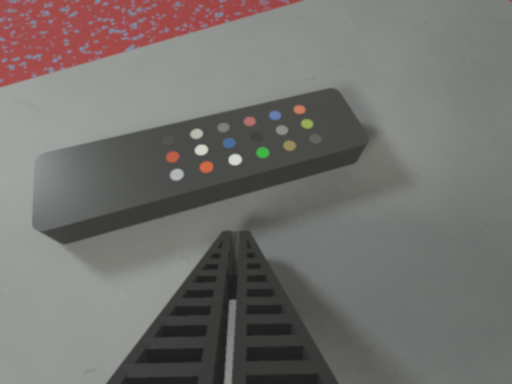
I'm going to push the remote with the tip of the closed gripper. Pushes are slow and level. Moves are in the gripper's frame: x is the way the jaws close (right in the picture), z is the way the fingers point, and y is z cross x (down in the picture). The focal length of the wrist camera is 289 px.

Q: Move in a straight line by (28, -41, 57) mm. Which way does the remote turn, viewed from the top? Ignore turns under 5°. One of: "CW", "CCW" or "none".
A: CCW

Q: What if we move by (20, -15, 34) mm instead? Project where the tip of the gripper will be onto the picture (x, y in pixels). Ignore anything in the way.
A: (270, 187)

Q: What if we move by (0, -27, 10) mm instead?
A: (235, 185)

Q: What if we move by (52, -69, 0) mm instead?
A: (359, 102)
